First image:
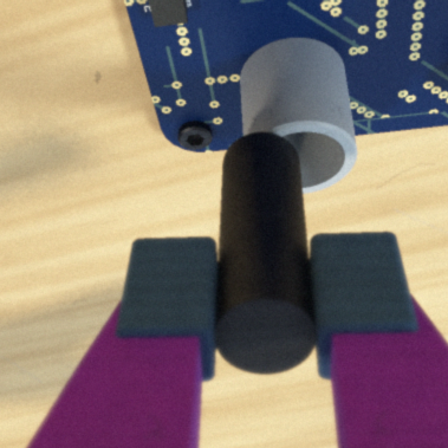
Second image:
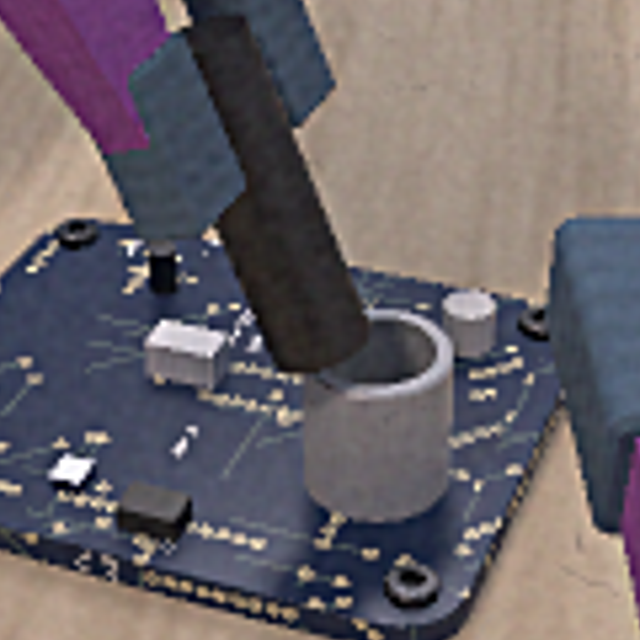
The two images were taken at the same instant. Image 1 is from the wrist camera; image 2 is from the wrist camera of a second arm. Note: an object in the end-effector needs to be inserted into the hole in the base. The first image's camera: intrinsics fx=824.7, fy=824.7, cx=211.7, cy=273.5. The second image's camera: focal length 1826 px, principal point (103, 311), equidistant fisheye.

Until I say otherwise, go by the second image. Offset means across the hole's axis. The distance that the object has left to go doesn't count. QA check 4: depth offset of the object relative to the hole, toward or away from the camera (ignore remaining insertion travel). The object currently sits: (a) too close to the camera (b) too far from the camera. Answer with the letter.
a
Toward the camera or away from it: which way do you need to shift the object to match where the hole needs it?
Away
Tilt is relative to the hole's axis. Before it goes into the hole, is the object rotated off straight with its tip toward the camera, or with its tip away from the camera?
It's rotated with its tip toward the camera.
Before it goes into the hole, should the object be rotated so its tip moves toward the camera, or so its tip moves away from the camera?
It should be rotated so its tip moves away from the camera.
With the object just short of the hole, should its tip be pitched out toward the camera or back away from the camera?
Back away from the camera
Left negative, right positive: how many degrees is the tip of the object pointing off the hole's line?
19.1°
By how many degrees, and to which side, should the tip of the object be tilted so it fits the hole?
19.1° to the left
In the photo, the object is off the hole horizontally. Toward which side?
The left side
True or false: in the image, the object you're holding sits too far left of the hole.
True
